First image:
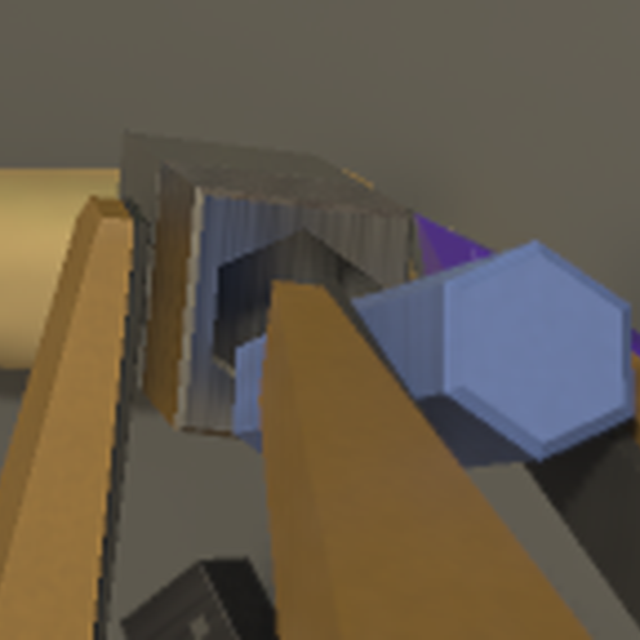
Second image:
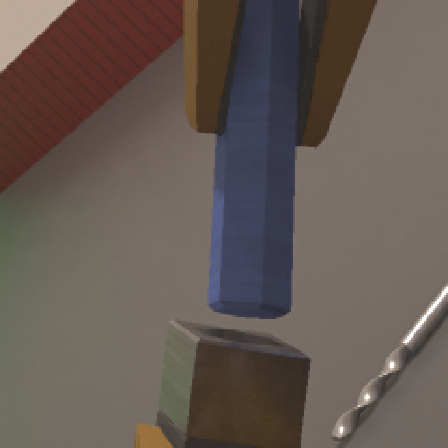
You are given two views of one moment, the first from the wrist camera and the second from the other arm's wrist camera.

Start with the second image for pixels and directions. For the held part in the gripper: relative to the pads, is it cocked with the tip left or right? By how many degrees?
0°
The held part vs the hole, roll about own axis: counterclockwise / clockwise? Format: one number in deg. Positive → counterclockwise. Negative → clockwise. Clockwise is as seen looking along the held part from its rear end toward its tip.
0
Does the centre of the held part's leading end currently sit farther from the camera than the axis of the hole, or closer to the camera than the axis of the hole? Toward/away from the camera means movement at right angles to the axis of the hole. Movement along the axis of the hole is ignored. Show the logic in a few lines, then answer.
The second image: tip at (248, 313), hole at (236, 336)
The first image: tip at (304, 400), hole at (296, 323)
Let g be the gap along the axis, d the offset away from the second image's camera, and s the offset to the right in the second image
s ≈ 1.0 mm
In the second image it looks 2.7 mm out along the axis: 0.99 g + 0.13 d = 2.7
In the first image it looks 3.0 mm across the axis (down is positive): -0.96 d - 0.29 s = 3.0
Solving: g = 3.2 mm, d = -3.4 mm
Answer: closer
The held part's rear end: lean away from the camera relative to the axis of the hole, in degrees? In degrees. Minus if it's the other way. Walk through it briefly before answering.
If it were straight, the held part would be seen about 84° from end-on
It's seen about 99° from end-on
Its rear end leans 99 - 84 = 15° farther from the camera, so its tip points closer to the camera
Answer: 15
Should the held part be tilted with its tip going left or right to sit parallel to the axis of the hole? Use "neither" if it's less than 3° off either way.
left
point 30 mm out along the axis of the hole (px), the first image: (450, 451)
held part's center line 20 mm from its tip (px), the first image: (406, 378)
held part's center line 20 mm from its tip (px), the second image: (254, 141)
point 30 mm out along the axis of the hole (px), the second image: (268, 77)
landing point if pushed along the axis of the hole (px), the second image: (245, 341)
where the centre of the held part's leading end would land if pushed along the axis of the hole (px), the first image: (290, 387)
